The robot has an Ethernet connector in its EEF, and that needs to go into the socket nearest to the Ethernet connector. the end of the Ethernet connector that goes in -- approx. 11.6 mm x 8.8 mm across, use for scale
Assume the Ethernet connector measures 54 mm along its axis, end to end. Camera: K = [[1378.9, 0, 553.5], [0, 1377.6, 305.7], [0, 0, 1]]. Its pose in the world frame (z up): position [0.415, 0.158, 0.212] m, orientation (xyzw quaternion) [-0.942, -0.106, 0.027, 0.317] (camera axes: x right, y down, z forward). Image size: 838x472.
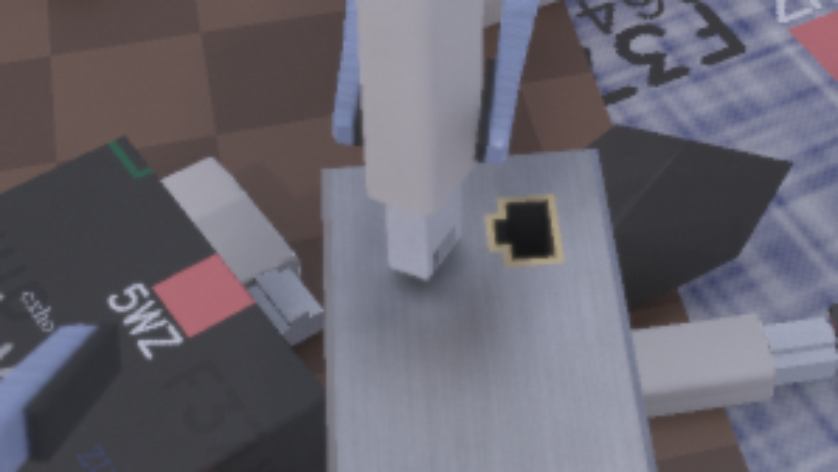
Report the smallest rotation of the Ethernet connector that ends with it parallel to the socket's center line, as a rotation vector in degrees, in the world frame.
[9, 0, 0]
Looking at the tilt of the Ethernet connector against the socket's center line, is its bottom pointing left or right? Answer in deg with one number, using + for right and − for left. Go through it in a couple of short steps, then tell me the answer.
Bottom at (425, 252)
30 mm back along its center line: (423, 92)
If it were straight, that would be at (413, 114)
The difference has a component of 10.1 px right
At about 7.2 px/mm, that's 10.1 / 7.2 = 1.4 mm
Its top leans asin(1.4 / 30) = 3° that way, so its bottom points left
Answer: -3
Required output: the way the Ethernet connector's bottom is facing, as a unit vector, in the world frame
[0.00, -0.16, -0.99]
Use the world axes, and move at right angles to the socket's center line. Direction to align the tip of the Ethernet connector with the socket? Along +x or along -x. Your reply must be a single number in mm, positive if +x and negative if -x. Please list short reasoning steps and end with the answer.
Move right ≈ 16.5 mm, along [0.96, 0.28, 0.00]
Move to the far side ≈ 4.9 mm, along [-0.28, 0.96, 0.00]
x: 16.5 × 0.96 + 4.9 × -0.28 = 14.5 mm
Answer: 14.5
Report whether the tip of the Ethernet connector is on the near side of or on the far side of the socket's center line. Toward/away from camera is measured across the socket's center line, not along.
Near side
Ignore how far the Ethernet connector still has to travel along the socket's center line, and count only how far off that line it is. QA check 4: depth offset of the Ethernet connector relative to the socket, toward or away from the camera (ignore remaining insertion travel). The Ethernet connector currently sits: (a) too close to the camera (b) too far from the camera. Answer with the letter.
a
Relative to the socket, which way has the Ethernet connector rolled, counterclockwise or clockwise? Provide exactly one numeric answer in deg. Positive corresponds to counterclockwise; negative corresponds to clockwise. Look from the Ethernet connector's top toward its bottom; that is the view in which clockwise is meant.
-31
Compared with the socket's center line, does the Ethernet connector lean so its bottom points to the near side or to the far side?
Near side
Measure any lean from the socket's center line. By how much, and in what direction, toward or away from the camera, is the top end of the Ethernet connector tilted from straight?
9° away from the camera
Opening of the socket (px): (530, 229)
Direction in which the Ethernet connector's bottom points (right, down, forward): [-0.05, 0.72, 0.69]
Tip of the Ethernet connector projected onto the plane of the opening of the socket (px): (426, 258)
